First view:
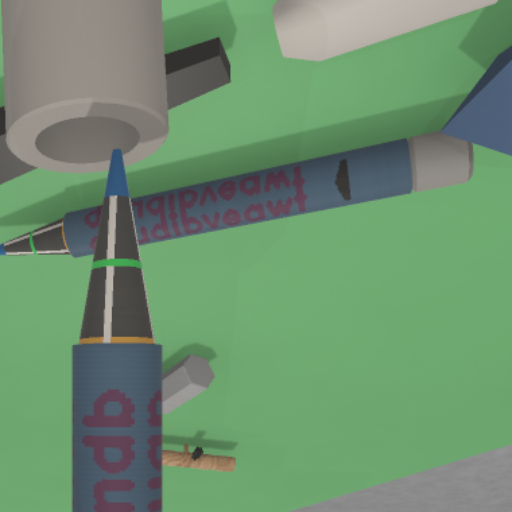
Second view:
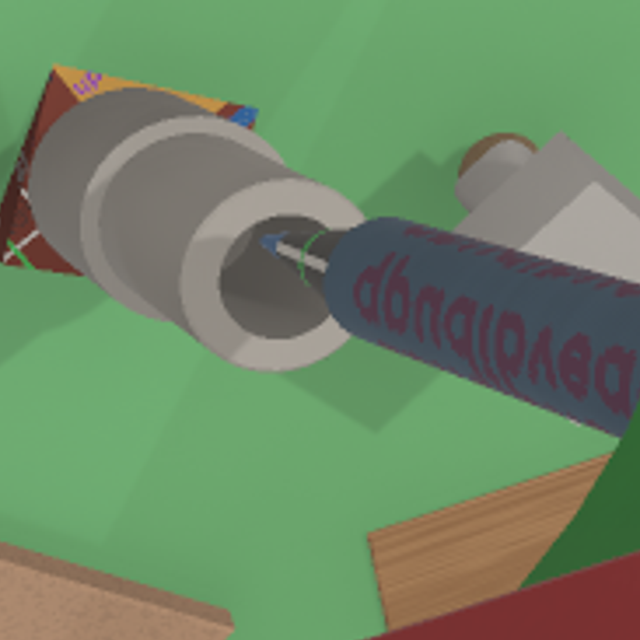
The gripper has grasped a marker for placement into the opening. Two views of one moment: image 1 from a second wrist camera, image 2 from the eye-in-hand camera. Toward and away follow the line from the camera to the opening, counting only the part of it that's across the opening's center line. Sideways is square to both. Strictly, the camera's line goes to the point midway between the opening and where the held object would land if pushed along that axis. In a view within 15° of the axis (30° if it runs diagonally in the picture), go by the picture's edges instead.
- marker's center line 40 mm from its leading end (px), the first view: [116, 448]
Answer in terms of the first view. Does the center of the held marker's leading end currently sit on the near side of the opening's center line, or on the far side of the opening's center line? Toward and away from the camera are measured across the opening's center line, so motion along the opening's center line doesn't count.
far side
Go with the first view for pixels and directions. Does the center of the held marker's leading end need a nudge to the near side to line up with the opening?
yes
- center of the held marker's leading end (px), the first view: [116, 150]
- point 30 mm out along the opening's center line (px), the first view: [98, 368]
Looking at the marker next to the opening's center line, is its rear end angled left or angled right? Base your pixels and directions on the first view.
left
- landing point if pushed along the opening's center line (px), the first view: [116, 148]
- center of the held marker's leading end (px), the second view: [266, 240]
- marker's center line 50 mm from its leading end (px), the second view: [514, 322]
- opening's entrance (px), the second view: [284, 277]
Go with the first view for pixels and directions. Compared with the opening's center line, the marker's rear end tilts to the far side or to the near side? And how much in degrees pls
far side, 5°
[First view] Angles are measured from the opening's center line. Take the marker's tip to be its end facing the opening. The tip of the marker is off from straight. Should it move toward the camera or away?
away
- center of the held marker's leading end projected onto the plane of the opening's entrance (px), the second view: [265, 240]
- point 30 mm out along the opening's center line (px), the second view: [396, 346]
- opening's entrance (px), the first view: [87, 141]
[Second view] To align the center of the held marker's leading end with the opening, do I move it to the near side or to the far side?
far side
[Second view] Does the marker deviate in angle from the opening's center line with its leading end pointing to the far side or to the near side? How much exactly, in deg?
near side, 2°
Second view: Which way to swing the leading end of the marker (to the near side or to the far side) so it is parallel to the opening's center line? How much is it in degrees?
far side, 2°
